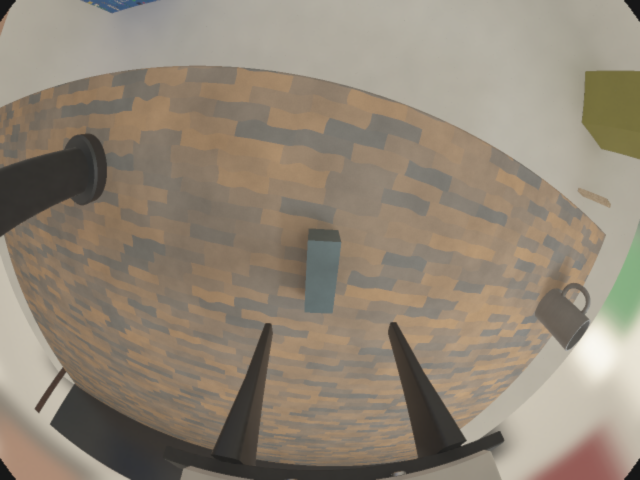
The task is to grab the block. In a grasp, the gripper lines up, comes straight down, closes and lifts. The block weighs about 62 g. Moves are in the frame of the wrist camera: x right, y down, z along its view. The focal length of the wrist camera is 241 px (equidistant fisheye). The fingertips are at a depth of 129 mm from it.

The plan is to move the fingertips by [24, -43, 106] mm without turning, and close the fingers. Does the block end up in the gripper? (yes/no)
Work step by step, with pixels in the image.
Open fingertips: [316, 247] and [383, 247]
Their height above the table: 7 mm
Way in: a finger hits the block at [316, 254].
Answer: no

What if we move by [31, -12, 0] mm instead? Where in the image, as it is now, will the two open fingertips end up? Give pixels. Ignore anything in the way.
[326, 310] and [437, 304]

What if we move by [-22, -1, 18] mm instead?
[244, 315] and [347, 317]

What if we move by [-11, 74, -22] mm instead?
[257, 443] and [366, 444]

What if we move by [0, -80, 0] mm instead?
[271, 184] and [391, 187]

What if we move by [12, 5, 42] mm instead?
[299, 315] and [389, 313]

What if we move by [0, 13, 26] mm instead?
[280, 332] and [377, 331]

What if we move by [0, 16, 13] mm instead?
[277, 344] and [381, 343]
